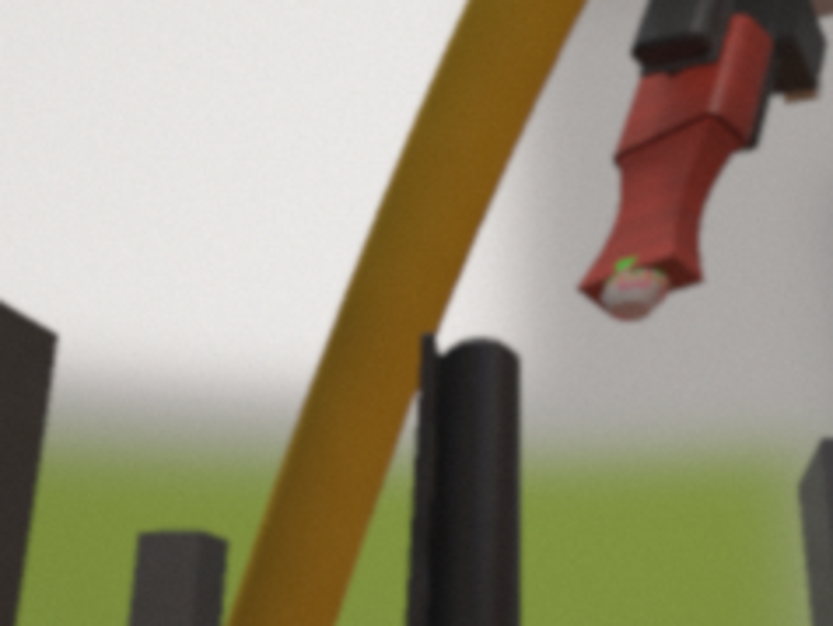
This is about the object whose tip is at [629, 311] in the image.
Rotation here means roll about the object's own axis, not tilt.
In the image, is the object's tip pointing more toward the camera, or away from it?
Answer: Toward

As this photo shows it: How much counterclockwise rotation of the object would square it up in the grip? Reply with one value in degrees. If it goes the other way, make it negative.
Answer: -18

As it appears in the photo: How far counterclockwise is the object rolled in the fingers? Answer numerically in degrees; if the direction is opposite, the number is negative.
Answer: +18

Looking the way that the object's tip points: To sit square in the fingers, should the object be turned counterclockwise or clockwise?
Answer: Counterclockwise
